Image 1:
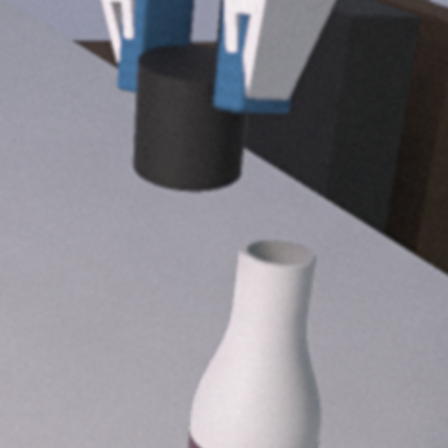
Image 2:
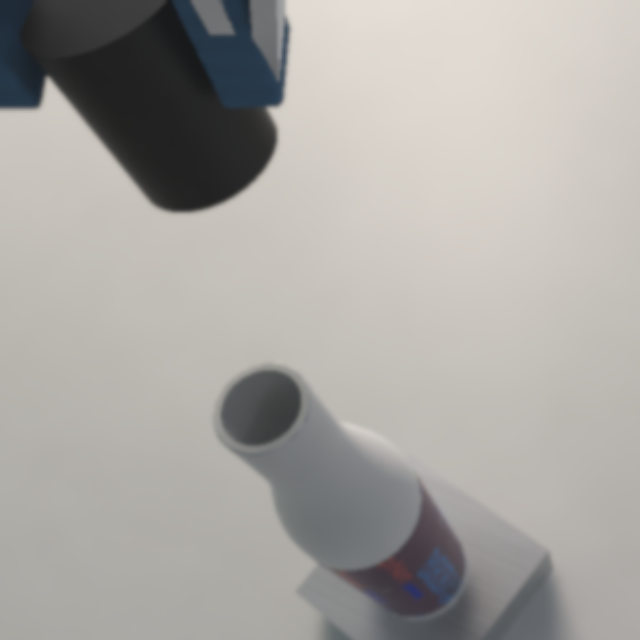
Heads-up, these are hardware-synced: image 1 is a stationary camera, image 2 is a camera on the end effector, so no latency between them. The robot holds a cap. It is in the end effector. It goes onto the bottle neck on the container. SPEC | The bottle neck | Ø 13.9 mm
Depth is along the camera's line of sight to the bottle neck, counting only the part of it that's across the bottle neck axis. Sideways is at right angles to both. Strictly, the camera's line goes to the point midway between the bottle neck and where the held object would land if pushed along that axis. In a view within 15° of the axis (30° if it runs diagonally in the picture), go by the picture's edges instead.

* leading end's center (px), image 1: [187, 169]
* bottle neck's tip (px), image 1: [278, 252]
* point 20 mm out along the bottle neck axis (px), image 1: [292, 143]
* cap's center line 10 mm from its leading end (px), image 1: [191, 110]
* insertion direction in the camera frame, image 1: [-0.10, 0.90, 0.43]
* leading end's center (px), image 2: [210, 159]
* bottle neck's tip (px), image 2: [260, 407]
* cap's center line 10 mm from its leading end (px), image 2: [154, 75]
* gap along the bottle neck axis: 18.0 mm
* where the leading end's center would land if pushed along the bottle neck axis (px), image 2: [278, 263]
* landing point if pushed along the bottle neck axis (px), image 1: [177, 274]
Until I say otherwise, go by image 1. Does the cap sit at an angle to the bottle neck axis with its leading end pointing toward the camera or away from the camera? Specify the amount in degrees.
6 degrees away
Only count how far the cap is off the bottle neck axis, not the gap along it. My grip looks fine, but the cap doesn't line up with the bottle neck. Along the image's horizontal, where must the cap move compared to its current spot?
To the right of it.
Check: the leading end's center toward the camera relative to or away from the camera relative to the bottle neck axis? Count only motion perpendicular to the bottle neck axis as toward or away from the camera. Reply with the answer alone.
toward
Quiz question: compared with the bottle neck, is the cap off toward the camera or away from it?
Toward it
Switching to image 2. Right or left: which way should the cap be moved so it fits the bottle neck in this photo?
left
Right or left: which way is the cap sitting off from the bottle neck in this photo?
right
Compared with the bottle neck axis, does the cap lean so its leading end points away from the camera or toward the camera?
toward
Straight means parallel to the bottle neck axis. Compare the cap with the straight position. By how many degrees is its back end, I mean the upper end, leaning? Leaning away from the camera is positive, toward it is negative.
+6°
